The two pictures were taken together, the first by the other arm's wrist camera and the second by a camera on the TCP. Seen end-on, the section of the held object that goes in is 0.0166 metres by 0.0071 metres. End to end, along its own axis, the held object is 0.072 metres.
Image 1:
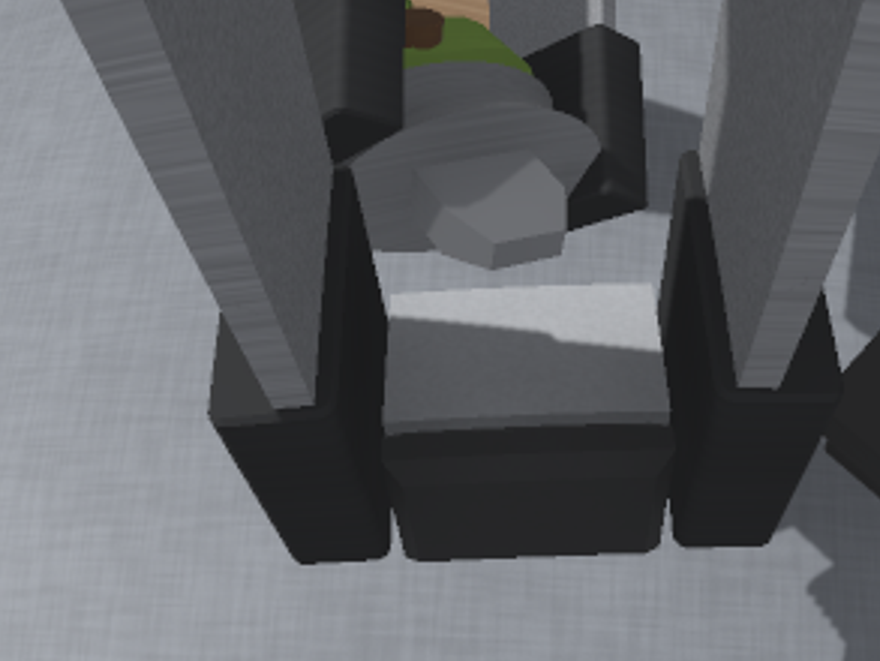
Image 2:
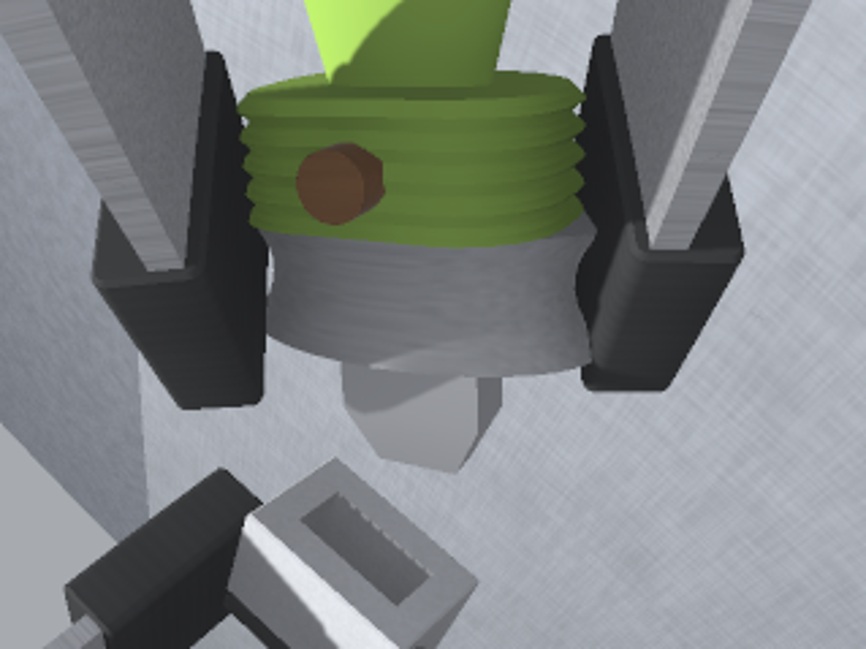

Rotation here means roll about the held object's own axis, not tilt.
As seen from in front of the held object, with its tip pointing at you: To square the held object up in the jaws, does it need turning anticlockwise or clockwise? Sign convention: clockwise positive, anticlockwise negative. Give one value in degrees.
26.8
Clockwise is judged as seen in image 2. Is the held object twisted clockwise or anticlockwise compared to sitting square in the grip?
clockwise
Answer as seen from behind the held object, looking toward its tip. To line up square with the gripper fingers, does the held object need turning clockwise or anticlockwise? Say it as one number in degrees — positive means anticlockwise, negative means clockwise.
26.8
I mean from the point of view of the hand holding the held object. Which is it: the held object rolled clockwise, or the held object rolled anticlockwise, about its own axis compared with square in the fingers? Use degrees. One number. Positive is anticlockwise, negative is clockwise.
-26.8
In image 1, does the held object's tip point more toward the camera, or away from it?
toward
